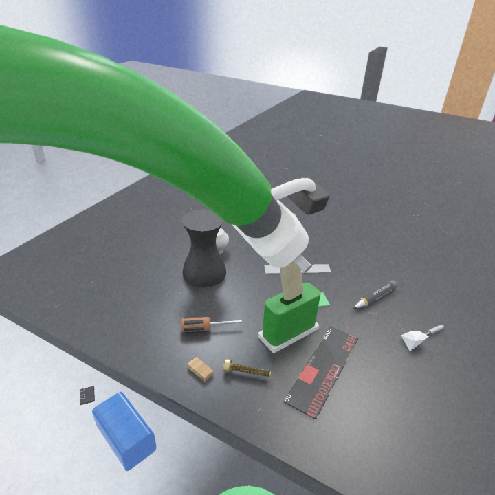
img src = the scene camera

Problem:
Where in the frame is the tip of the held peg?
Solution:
(293, 294)

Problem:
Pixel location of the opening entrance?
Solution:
(291, 298)

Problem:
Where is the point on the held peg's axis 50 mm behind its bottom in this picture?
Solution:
(290, 264)

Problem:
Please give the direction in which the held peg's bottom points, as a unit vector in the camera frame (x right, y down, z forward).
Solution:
[0.15, 0.89, 0.43]

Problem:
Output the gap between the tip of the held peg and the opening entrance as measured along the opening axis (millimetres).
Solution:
5 mm

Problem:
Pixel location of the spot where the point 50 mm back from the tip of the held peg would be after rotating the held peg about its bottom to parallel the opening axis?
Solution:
(297, 267)

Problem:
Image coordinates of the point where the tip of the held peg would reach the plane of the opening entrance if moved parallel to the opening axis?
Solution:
(293, 296)

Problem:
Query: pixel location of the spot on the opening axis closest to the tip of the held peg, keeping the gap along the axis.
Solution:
(291, 295)

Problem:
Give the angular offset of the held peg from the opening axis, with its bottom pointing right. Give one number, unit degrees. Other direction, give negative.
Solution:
12

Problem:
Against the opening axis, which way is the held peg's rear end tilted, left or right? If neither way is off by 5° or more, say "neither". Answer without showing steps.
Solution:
left

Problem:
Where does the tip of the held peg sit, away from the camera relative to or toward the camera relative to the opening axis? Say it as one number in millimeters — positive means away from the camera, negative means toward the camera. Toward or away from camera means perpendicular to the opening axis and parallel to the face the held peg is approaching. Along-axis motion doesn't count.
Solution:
3
